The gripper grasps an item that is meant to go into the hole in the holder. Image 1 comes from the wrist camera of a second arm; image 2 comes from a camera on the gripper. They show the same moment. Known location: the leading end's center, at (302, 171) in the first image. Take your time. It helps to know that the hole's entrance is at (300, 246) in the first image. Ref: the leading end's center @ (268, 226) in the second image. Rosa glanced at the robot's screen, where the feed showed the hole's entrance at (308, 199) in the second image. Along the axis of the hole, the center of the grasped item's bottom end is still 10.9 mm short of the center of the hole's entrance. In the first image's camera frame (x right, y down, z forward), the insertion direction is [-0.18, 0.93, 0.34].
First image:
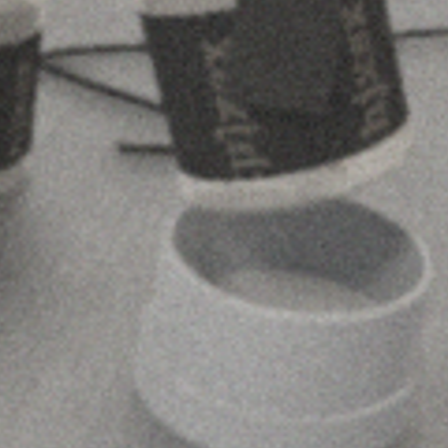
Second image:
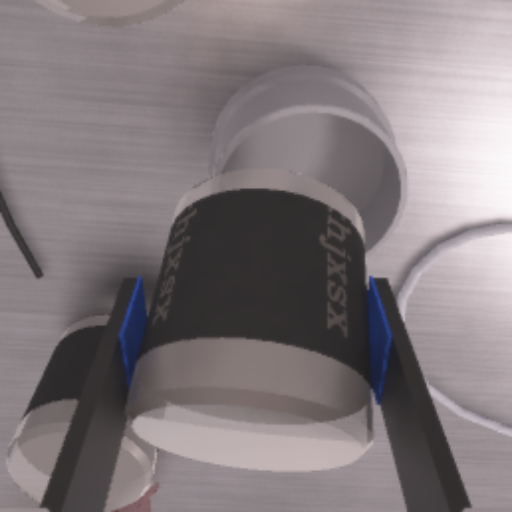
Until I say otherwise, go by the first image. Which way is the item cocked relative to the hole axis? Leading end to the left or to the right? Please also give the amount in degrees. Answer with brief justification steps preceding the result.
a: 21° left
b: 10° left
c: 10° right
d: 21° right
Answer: Leading end at (302, 171)
10 mm back along its center line: (291, 125)
If it were straight, that would be at (309, 127)
The difference has a component of 18.2 px to the left
At about 5.02 px/mm, that's 18.2 / 5.02 = 3.6 mm
Its tail end leans asin(3.6 / 10) = 21° that way, so its leading end points to the right
=> d

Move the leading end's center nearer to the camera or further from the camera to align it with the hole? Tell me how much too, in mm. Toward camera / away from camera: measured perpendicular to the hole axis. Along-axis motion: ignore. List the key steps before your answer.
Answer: The first image: leading end at (302, 171), hole at (300, 246)
The second image: leading end at (268, 226), hole at (308, 199)
Let g be the gap along the axis, d the offset away from the first image's camera, and s the offset to the right in the first image
s ≈ -2.0 mm
In the first image it looks 14.9 mm out along the axis: 0.88 g + 0.47 d = 14.9
In the second image it looks -11.3 mm across the axis (right is positive): -0.97 d + 0.23 s = -11.3
Solving: g = 11.0 mm, d = 11.2 mm
=> nearer, 11.2 mm

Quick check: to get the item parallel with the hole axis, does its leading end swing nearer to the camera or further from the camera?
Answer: further
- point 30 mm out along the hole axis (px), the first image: (323, 108)
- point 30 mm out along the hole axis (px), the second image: (321, 266)
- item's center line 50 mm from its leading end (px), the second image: (246, 438)
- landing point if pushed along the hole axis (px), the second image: (267, 205)
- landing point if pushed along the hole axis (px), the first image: (294, 219)

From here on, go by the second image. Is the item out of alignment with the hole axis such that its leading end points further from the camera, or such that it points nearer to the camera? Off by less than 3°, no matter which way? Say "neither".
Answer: nearer
